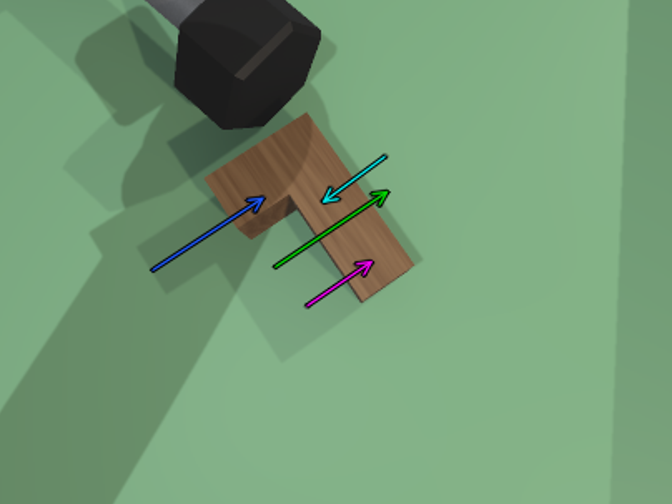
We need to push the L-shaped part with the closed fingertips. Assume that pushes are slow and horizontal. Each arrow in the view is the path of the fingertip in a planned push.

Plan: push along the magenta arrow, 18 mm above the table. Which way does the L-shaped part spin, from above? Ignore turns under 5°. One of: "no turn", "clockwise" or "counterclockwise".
counterclockwise

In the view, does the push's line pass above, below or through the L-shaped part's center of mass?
Below it

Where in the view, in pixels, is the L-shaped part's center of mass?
[314, 207]

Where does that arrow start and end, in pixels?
From [307, 305] to [371, 262]
